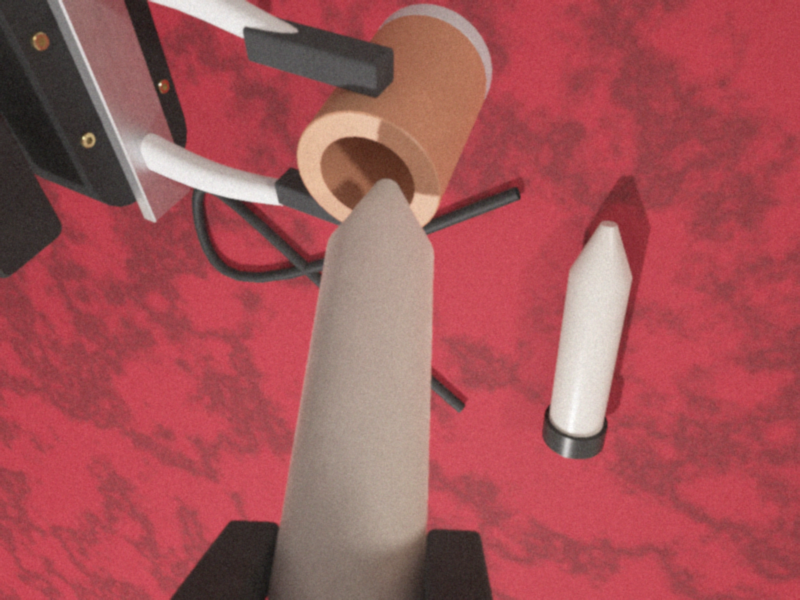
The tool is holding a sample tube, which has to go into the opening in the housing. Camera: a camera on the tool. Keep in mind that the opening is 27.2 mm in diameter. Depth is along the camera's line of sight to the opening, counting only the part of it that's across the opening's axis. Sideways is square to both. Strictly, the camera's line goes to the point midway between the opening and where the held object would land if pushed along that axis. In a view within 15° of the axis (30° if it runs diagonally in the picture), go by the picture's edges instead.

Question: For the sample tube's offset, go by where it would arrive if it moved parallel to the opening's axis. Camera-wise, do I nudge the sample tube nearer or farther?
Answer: farther
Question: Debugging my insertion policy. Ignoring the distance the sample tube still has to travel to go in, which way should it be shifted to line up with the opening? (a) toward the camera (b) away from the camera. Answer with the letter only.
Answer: b
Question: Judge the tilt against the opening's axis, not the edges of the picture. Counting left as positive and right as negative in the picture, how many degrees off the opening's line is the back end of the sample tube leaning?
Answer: -15°
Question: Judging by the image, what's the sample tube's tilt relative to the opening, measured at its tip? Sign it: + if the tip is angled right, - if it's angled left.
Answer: -15°
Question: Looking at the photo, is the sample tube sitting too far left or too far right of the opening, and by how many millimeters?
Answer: Too far right, 5.7 mm
